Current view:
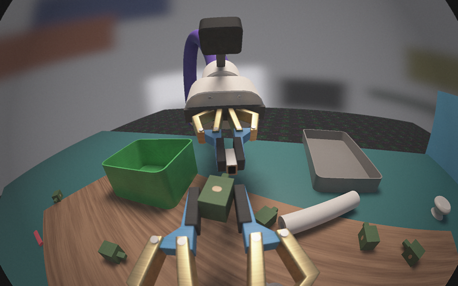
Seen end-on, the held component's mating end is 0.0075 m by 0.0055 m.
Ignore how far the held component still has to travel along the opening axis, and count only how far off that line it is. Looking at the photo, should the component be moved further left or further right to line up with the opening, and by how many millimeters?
Further right, 5 mm

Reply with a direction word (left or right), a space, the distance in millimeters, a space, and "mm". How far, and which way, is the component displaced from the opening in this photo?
left 5 mm

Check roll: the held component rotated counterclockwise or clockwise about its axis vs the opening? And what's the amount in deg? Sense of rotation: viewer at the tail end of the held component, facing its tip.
Can't tell exactly from this view: probably between 7 deg clockwise and 27 deg counterclockwise. A closer look or another angle would help.

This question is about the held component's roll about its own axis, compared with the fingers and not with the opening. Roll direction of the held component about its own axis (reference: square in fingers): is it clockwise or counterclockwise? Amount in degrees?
Can't tell exactly from this view: somewhere between 9 deg clockwise and 24 deg counterclockwise. A closer look or another angle would help.

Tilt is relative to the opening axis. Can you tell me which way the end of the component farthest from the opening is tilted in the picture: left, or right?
Left

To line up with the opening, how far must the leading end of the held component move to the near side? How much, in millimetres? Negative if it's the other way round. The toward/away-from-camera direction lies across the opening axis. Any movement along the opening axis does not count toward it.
-1

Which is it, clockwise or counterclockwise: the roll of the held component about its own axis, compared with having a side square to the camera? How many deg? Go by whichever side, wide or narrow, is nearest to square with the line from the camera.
Hard to tell from this view: probably between 7 deg counterclockwise and 40 deg counterclockwise. A closer look or another angle would help.
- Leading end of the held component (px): (226, 176)
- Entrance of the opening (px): (231, 170)
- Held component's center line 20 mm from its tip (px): (218, 195)
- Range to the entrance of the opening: 13.1 cm
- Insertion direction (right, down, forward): [-0.08, -0.50, 0.86]
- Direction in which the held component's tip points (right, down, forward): [0.23, -0.49, 0.84]
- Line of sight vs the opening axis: 40 deg
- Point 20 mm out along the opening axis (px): (234, 188)
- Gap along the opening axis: 8 mm
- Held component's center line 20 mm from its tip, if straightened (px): (228, 196)
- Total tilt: 18 deg
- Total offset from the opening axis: 5 mm
